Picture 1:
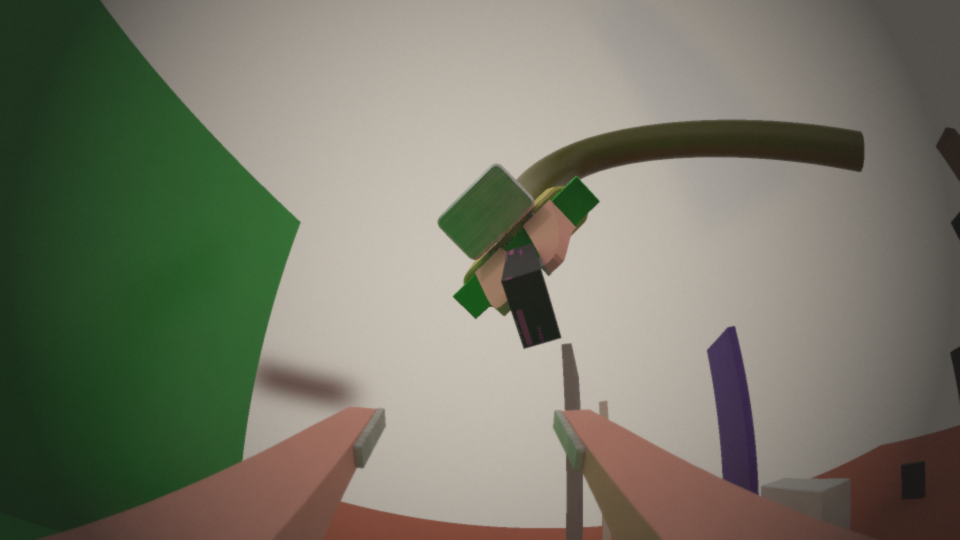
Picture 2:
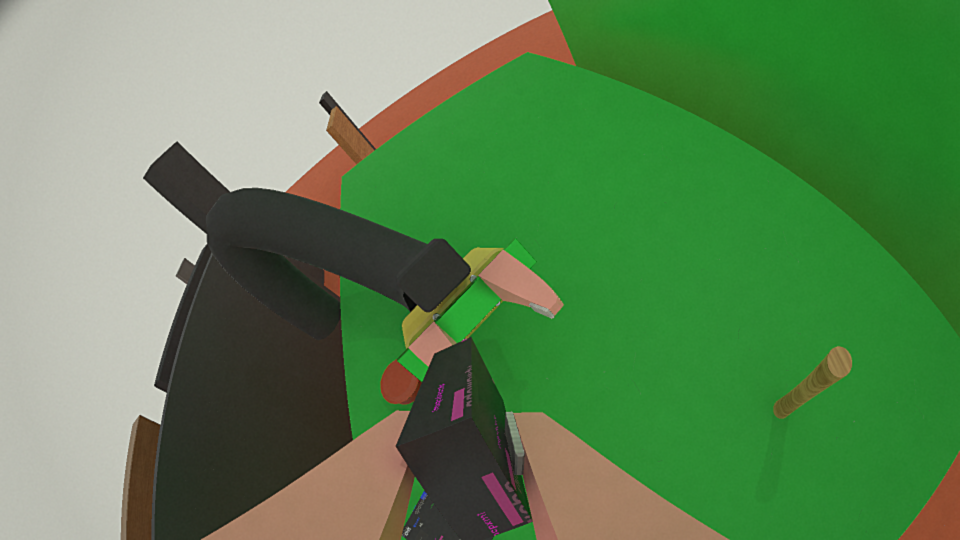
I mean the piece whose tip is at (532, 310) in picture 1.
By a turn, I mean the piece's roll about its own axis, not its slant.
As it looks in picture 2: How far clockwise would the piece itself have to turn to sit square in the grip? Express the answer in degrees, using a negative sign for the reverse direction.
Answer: 26
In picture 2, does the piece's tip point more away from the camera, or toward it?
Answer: away
